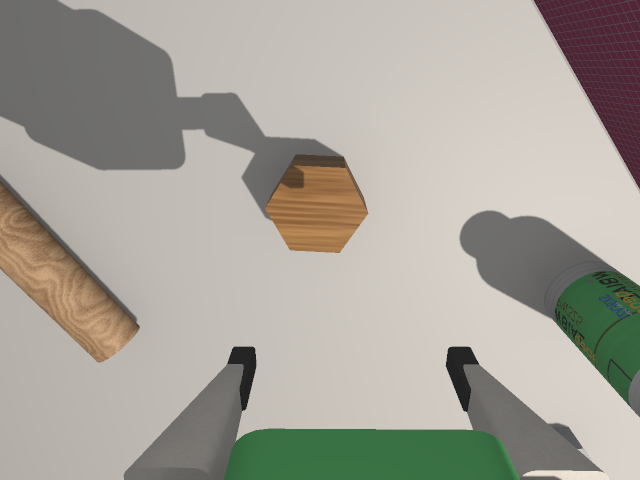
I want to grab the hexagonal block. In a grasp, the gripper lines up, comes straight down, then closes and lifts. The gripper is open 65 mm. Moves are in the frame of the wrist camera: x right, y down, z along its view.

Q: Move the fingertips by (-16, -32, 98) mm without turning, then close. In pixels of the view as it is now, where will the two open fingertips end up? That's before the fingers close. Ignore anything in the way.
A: (255, 254) and (366, 253)

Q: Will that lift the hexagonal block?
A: No.

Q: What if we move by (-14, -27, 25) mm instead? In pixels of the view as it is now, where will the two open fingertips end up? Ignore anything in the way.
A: (232, 272) and (392, 271)

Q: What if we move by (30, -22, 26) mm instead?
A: (339, 284) and (500, 284)

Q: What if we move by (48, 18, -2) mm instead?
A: (396, 411) and (590, 411)
